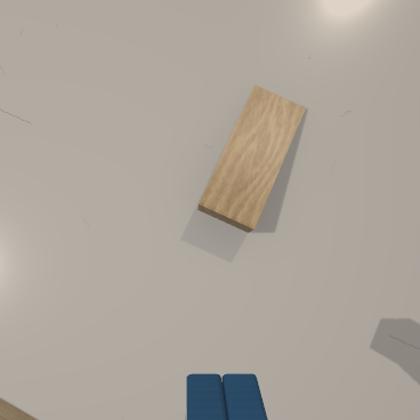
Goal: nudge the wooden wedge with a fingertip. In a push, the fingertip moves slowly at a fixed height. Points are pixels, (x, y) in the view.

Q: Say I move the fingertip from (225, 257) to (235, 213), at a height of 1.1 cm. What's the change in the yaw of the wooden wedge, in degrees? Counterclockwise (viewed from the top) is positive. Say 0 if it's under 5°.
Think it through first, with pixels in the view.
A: In the view, it goes mostly up.
The center of mass is at (245, 172).
The push's line passes through the center of mass.
Pushing up, through the center of mass, slides it with almost no turn.
Answer: 0
